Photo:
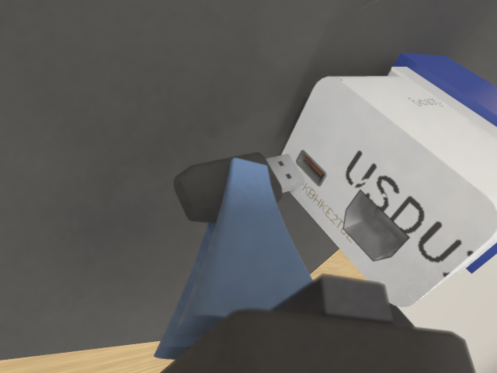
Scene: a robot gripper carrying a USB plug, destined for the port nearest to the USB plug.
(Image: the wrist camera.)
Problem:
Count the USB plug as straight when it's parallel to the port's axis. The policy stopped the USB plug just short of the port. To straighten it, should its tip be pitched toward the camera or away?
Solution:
Its tip should be pitched away from the camera.

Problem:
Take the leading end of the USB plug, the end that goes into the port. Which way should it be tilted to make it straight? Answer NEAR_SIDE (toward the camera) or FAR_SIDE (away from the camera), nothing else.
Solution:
FAR_SIDE

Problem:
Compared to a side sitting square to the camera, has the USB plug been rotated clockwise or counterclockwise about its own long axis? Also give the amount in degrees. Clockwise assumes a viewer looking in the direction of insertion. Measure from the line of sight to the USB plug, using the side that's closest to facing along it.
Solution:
26° counterclockwise

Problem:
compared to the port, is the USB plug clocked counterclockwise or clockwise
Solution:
clockwise

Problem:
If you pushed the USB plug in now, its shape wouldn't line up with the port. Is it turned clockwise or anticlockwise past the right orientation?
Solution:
It's turned clockwise past it.

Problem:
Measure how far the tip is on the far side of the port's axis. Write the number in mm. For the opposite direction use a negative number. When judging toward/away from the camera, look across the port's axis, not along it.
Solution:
2.5

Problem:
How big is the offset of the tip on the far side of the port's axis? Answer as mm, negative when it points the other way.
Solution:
2.5

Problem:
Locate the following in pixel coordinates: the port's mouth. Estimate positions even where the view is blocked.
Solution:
(310,167)

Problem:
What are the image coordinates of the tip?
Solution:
(294,170)

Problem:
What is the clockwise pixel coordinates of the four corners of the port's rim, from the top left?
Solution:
(302,151), (325,174), (319,184), (297,161)

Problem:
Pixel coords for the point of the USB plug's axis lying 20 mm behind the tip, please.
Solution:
(247,182)

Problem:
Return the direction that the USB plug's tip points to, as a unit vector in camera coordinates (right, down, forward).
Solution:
[0.82, -0.21, 0.53]

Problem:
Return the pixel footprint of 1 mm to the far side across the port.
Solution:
2.1

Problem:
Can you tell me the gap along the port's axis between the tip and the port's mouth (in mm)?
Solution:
5.7

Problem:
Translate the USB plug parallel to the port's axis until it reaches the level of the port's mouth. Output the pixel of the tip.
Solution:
(305,168)

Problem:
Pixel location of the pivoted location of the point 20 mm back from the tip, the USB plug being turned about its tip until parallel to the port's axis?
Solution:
(250,180)
